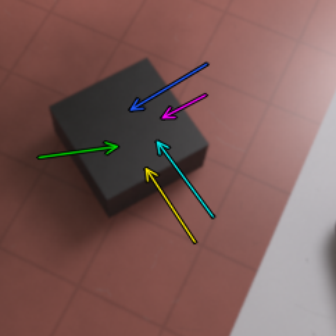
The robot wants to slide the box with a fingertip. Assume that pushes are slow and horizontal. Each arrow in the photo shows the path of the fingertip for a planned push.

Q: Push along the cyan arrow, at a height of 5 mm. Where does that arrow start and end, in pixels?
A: From (213, 216) to (157, 142)

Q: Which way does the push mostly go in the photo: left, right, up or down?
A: up

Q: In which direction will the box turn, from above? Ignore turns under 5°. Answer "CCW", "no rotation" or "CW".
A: CCW
